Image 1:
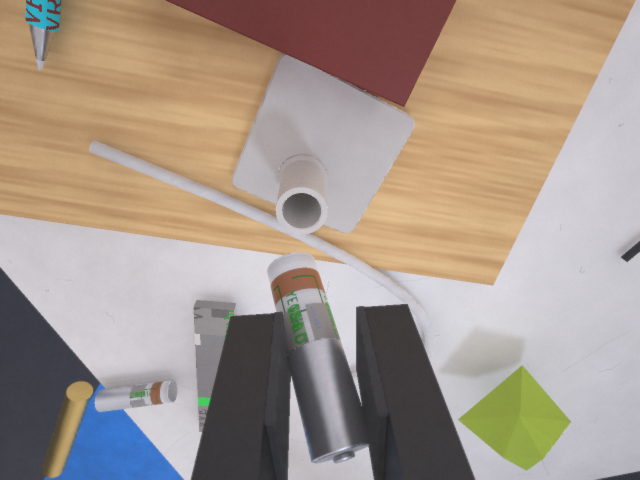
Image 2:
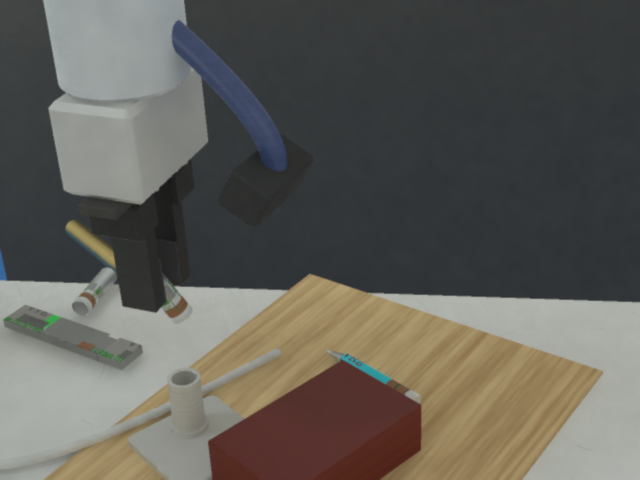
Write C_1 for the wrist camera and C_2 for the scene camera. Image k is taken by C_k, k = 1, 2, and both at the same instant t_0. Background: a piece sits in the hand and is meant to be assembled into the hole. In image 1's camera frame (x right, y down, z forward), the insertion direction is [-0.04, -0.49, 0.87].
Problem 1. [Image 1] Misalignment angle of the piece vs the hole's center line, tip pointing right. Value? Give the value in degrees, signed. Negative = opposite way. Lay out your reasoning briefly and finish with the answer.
Tip at (290, 265)
50 mm back along its center line: (343, 453)
If it were straight, that would be at (280, 419)
The difference has a component of 69.2 px right
At about 5.04 px/mm, that's 69.2 / 5.04 = 13.7 mm
Its rear end leans asin(13.7 / 50) = 16° that way, so its tip points left
Answer: -16

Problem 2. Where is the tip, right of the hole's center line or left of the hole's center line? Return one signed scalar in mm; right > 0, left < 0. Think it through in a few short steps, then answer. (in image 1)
Tip at (290, 265), hole at (301, 211)
Gap along the axis ≈ 45.7 mm
Pushed straight in, it lands at (295, 203)
Its miss has a component of 6.9 px left
Scale that way ≈ 2.51 px/mm
Offset = 6.9 / 2.51 = 2.7 mm
Answer: -2.7

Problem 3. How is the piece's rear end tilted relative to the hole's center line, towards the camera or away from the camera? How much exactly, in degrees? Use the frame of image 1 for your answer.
25 degrees away

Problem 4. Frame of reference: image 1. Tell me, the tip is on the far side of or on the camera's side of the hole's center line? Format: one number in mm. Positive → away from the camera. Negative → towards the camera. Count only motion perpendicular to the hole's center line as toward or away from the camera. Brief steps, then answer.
Image 1: tip at (290, 265), hole at (301, 211)
Image 2: tip at (183, 315), hole at (183, 377)
Let g be the gap along the axis, d the offset away from image 1's camera, and s the offset to the right in image 1
s ≈ -2.7 mm
In image 1 it looks 15.8 mm out along the axis: 0.42 g + 0.91 d + 0.02 s = 15.8
In image 2 it looks 36.9 mm out along the axis: 0.81 g + 0.37 d - 0.46 s = 36.9
Solving: g = 45.7 mm, d = -3.7 mm
Answer: -3.7

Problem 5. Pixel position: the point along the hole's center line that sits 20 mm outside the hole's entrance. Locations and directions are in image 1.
(301, 235)

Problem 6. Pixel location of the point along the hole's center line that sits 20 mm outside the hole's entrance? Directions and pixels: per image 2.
(180, 351)

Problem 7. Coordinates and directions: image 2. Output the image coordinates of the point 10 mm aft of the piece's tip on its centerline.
(173, 304)

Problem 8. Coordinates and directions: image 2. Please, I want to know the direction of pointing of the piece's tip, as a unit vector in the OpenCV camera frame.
[0.52, 0.72, 0.46]

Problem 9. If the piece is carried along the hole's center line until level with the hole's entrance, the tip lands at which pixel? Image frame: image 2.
(190, 376)

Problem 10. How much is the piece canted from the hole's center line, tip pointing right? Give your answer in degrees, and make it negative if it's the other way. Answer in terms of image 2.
29

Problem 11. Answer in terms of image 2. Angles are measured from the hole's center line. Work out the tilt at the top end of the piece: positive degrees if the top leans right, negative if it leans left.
-29°
